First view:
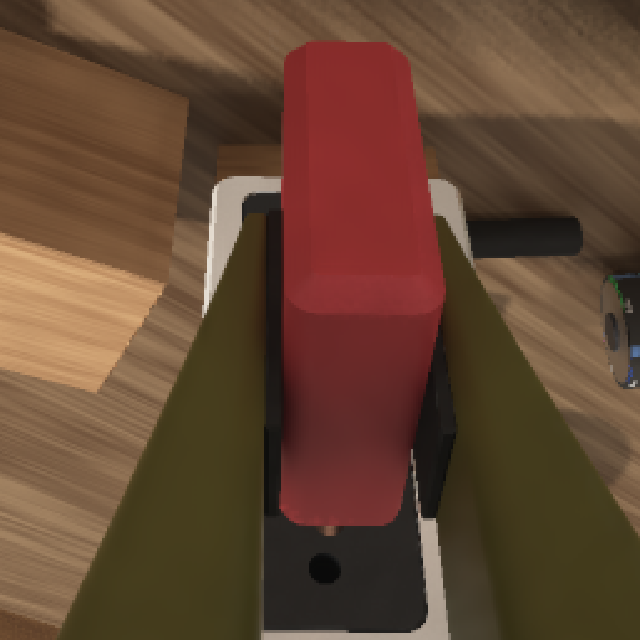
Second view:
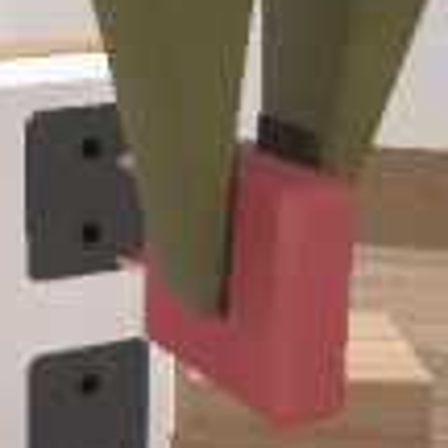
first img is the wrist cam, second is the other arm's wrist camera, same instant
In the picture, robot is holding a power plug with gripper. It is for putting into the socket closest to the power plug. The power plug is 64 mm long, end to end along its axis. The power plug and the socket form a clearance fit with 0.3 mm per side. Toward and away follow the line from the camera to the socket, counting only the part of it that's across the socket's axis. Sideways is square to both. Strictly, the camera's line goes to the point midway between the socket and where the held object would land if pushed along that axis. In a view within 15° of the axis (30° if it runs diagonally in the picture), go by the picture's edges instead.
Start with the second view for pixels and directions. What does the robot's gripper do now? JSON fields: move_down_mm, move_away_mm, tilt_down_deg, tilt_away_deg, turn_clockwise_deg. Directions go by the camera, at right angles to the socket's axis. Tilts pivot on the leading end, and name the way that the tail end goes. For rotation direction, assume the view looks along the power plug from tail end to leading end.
{"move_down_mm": -0.2, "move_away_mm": -0.1, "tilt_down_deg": 0, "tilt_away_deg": 0, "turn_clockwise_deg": 0}
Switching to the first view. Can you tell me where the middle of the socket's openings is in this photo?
(323, 510)
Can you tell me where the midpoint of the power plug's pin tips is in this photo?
(327, 462)
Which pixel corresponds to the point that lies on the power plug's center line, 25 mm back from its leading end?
(336, 364)
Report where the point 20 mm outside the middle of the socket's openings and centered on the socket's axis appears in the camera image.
(329, 444)
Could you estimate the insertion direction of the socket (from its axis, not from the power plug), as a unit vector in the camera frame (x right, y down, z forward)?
[0.00, 0.72, 0.70]
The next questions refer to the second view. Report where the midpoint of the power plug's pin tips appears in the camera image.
(123, 209)
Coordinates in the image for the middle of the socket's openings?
(90, 191)
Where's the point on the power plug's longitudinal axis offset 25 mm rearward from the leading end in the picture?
(190, 243)
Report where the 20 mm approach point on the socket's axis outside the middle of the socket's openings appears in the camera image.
(137, 215)
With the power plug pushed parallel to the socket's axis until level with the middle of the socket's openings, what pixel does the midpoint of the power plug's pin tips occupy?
(90, 192)
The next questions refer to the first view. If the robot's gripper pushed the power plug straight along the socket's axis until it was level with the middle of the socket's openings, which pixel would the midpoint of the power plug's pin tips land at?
(322, 508)
